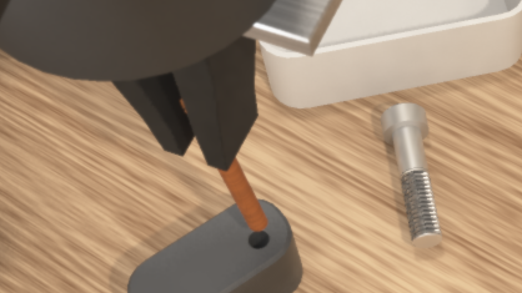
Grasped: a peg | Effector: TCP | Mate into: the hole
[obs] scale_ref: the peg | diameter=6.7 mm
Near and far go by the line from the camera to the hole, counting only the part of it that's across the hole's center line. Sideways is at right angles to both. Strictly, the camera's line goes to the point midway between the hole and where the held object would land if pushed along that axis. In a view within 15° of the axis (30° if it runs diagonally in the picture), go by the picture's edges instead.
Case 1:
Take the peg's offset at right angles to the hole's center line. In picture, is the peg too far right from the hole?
Yes
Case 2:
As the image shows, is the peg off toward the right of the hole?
Yes
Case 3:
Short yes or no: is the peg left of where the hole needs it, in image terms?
No
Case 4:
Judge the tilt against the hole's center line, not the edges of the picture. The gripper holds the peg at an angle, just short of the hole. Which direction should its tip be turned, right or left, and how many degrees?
Left, 4 degrees
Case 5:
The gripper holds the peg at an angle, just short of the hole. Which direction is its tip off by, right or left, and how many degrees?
Right, 4 degrees
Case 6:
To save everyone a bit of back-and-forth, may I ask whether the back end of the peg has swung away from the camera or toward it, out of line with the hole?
Away
